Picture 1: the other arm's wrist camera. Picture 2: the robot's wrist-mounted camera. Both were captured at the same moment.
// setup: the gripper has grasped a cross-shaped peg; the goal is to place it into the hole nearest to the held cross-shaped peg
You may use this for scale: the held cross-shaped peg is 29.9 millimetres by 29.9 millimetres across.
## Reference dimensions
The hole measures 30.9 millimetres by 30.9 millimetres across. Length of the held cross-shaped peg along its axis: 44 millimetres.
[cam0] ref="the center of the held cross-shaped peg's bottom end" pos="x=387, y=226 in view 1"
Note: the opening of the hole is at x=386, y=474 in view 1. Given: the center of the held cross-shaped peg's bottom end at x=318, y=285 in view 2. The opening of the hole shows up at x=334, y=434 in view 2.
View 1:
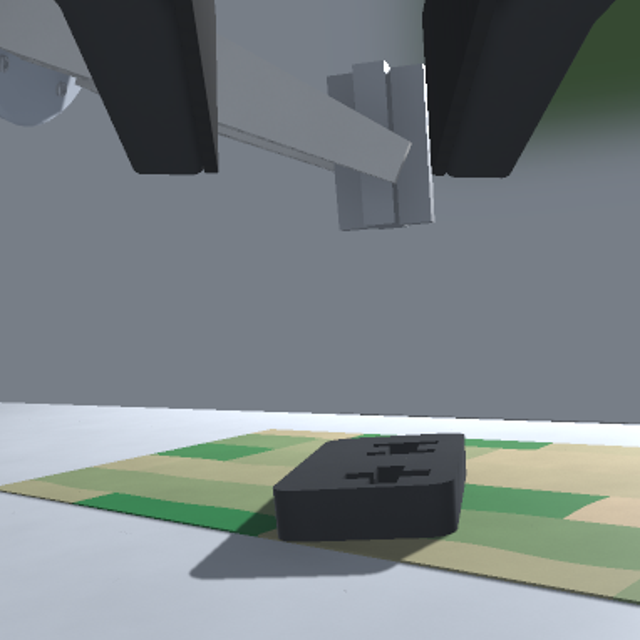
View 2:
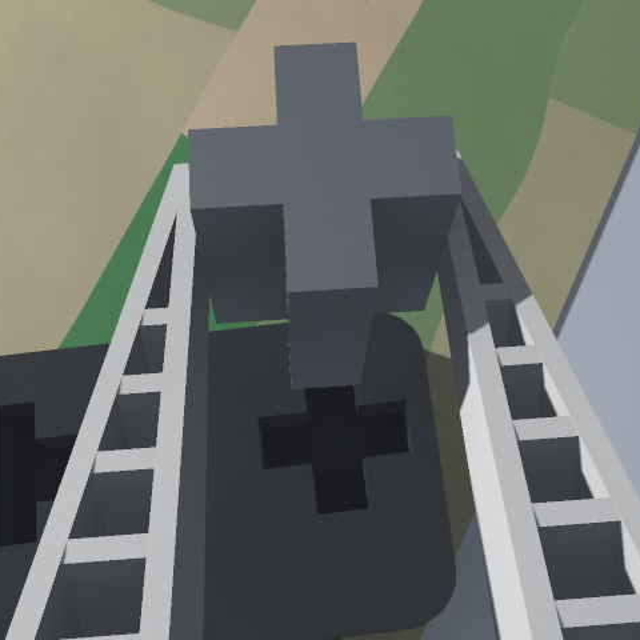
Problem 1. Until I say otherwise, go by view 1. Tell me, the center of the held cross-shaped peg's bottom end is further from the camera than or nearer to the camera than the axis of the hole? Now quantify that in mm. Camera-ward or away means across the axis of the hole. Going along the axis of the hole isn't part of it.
0 mm

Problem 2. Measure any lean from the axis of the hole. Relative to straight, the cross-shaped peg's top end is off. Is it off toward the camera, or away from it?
toward

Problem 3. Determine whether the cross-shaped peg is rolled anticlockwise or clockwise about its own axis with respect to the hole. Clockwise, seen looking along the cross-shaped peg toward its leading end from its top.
clockwise

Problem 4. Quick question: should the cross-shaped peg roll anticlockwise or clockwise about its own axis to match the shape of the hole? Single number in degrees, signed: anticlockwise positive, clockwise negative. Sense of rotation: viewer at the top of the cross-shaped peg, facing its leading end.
2

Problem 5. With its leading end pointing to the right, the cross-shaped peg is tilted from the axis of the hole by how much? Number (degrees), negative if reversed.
0

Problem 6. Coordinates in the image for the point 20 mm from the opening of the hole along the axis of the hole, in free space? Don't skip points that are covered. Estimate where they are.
x=382, y=417

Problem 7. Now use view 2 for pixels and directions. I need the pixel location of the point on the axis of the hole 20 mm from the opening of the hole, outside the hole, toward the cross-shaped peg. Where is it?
x=333, y=414

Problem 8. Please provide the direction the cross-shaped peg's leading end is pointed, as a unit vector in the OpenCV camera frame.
[-0.03, 0.40, 0.92]

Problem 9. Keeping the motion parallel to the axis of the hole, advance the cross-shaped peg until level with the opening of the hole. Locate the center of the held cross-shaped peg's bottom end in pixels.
x=328, y=405

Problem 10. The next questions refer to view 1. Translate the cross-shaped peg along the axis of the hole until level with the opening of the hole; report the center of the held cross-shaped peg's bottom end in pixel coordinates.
x=403, y=473
